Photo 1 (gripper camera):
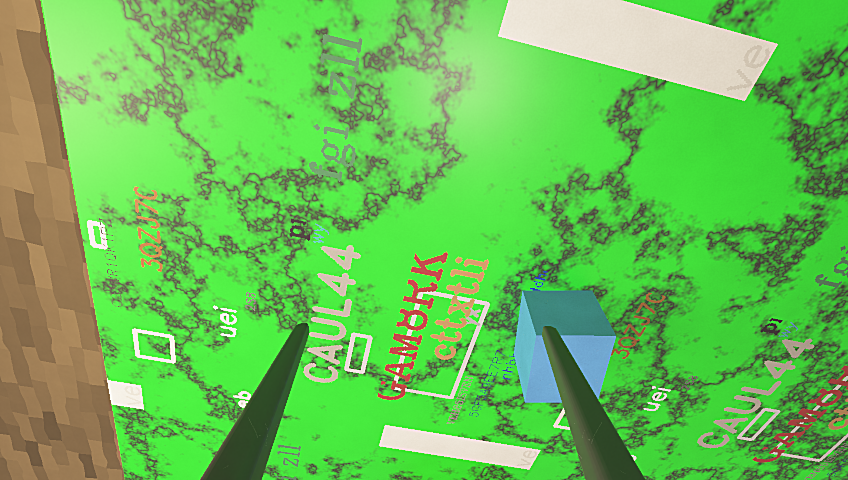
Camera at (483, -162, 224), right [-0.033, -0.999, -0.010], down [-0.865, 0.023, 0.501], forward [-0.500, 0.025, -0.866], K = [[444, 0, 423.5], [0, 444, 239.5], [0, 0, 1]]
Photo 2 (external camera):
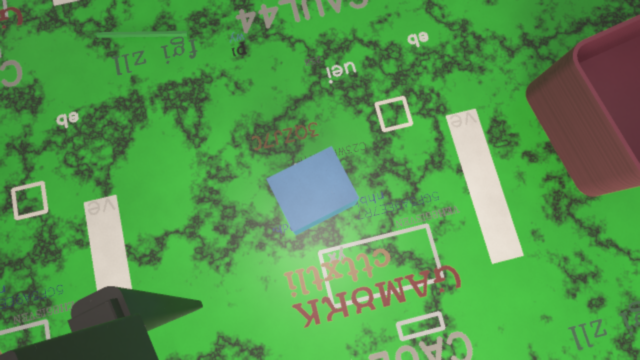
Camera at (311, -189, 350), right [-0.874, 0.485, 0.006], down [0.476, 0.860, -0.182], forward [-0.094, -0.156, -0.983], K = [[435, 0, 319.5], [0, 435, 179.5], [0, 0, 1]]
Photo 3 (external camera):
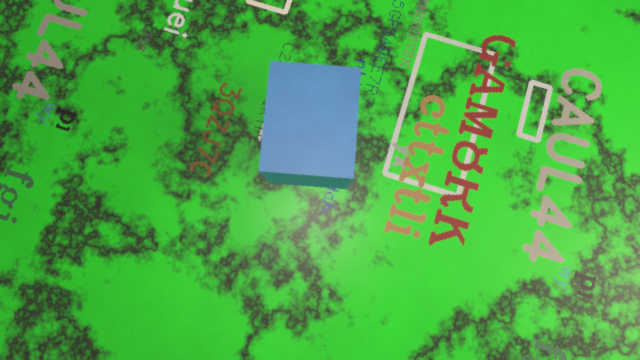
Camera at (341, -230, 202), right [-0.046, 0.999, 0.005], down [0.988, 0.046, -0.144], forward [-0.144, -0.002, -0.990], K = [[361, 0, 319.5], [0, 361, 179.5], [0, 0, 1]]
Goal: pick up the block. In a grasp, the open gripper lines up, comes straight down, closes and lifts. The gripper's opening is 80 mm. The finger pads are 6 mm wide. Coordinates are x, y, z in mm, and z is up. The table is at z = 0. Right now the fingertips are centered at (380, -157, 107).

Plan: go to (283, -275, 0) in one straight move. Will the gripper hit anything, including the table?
Yes.
